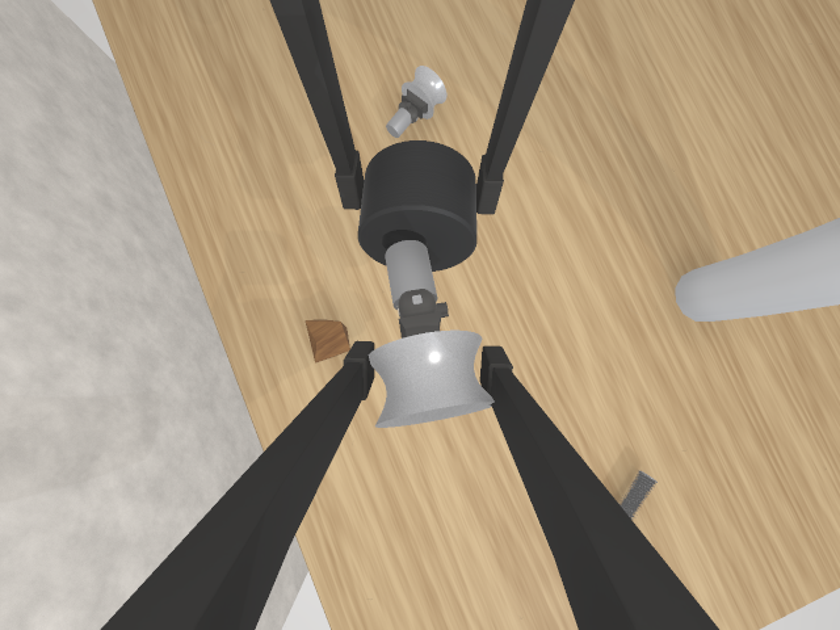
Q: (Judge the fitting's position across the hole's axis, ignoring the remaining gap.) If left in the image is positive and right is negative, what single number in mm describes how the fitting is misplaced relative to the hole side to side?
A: -1.1 mm
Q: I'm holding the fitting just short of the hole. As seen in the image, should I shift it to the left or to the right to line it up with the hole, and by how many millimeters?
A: To the left, 1.1 mm
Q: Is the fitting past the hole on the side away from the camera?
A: Yes
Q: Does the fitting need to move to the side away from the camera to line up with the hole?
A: No
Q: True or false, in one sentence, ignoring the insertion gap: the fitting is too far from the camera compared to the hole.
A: True, it is too far from the camera.
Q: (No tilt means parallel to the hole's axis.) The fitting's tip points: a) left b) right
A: a
